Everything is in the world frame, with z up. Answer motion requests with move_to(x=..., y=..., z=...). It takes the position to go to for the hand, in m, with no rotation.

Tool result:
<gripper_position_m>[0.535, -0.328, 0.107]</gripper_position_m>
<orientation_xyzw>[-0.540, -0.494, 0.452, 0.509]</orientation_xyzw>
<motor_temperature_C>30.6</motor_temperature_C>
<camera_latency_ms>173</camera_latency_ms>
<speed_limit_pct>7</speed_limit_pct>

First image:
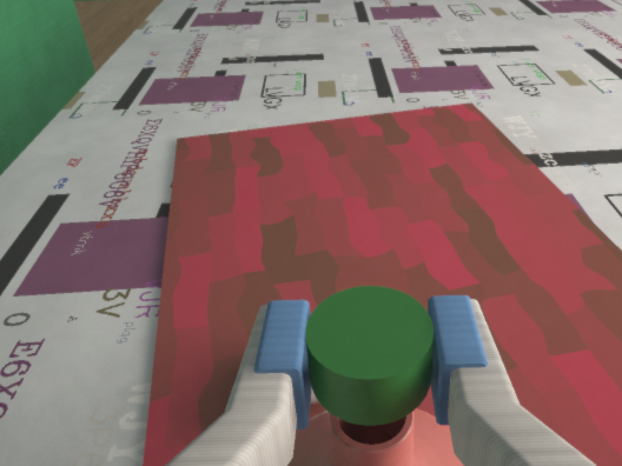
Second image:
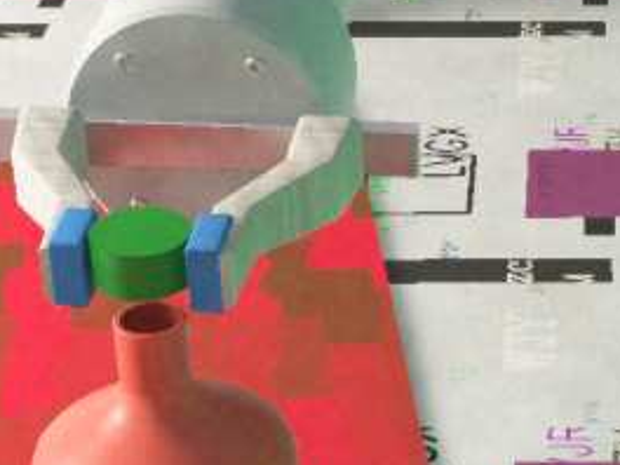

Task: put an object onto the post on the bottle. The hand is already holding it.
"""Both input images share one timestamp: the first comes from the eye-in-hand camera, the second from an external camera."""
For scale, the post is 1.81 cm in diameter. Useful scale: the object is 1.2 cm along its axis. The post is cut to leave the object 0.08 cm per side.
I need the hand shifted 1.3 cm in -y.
move_to(x=0.535, y=-0.341, z=0.107)
